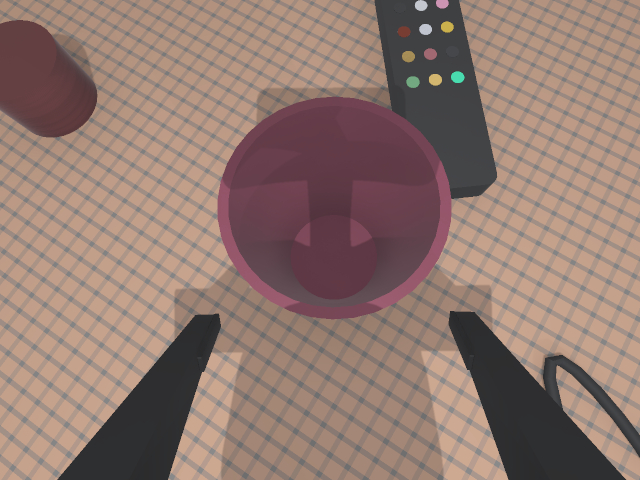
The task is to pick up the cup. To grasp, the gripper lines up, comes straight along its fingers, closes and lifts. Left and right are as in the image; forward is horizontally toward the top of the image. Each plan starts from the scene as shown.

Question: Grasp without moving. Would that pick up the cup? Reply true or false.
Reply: false

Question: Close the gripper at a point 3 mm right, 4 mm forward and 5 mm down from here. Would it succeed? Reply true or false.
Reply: false

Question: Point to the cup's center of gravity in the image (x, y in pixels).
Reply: [333, 237]

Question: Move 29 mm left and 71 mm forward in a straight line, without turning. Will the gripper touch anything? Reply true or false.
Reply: true

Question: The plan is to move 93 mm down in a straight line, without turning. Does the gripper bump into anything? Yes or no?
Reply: Yes
